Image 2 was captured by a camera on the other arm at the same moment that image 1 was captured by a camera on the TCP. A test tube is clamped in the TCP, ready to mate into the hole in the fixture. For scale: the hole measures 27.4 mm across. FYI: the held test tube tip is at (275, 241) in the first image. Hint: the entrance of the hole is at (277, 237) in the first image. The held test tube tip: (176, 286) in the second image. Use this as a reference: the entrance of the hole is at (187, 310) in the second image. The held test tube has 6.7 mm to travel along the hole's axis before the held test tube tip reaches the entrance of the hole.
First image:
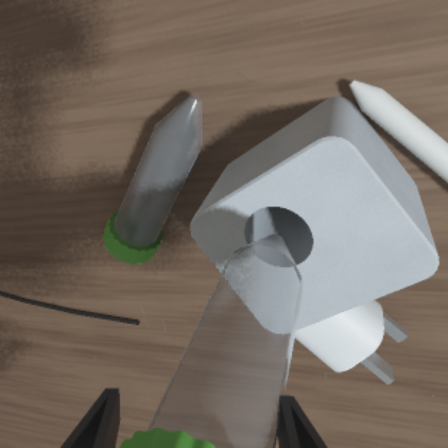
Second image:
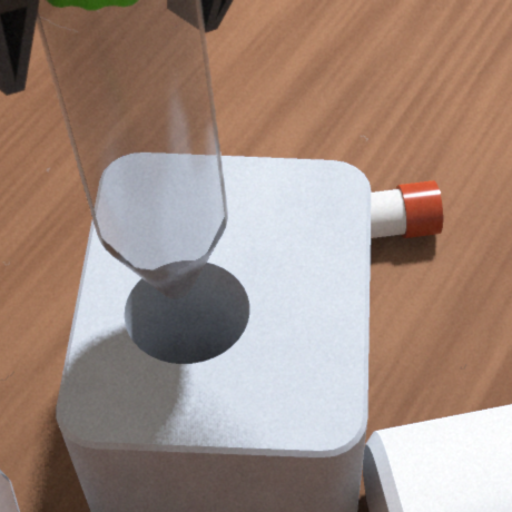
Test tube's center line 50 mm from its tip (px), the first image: (242, 341)
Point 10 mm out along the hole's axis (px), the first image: (273, 252)
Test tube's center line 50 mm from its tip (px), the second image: (142, 121)
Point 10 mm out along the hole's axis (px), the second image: (183, 284)
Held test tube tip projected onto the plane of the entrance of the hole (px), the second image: (179, 304)
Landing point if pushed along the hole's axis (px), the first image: (278, 231)

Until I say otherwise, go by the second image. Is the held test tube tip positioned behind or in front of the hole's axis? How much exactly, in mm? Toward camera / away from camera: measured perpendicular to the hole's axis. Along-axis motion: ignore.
Behind, 2.0 mm

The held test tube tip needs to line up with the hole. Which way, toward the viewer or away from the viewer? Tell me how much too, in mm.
Toward, 2.0 mm

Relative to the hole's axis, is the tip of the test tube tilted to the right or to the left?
Right

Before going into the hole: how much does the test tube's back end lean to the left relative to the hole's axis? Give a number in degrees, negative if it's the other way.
2

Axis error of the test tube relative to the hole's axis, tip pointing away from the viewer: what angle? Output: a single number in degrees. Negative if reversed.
-1

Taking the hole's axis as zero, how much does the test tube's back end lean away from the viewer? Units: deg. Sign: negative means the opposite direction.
1

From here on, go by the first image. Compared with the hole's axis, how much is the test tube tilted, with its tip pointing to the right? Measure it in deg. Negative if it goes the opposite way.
1
